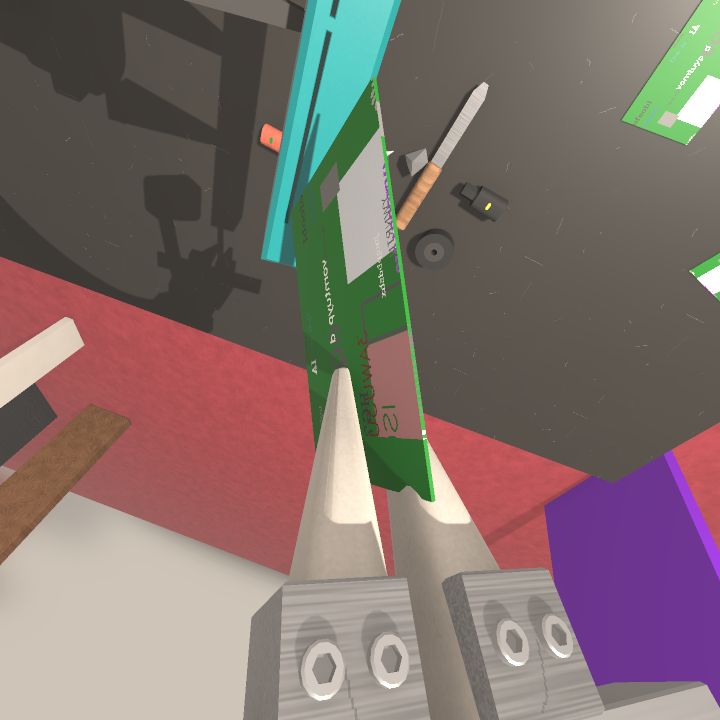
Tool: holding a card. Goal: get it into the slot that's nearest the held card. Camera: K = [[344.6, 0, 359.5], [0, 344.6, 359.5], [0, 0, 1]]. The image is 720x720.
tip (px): (323, 161)
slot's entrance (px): (303, 144)
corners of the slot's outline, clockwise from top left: (325, 35), (330, 38), (288, 221), (284, 220)
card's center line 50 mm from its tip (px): (343, 338)
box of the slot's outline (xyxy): [284, 35, 330, 221]
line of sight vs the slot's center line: 17 degrees
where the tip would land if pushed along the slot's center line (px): (320, 138)
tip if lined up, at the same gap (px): (303, 166)
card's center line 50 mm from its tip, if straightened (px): (333, 262)

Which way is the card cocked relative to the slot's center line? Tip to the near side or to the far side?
near side

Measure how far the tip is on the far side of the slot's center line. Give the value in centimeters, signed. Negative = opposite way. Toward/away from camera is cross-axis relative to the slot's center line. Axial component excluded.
-0.16

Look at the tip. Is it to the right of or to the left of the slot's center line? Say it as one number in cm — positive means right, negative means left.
0.53

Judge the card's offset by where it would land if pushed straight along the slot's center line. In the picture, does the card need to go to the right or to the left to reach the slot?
It needs to go to the left.

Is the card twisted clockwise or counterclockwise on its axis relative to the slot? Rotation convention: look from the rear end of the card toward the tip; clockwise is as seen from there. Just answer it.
clockwise

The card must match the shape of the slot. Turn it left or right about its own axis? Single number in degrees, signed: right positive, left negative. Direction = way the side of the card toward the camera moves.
-5

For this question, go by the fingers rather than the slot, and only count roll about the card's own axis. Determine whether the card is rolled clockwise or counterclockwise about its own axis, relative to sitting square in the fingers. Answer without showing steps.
clockwise

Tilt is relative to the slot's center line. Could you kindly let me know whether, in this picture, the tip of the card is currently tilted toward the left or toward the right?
The tip is tilted toward the left.
